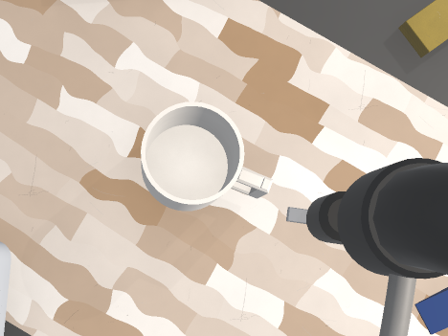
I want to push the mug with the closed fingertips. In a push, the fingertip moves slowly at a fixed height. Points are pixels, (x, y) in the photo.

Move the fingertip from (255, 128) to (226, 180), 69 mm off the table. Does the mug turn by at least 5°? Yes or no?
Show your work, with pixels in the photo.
In the photo, it goes mostly down.
The center of mass is at (195, 163). Projected to the push's height, it's at (197, 159).
The push's line passes right of the center of mass.
Pushing down, right of the center of mass, turns it clockwise.
Answer: Yes
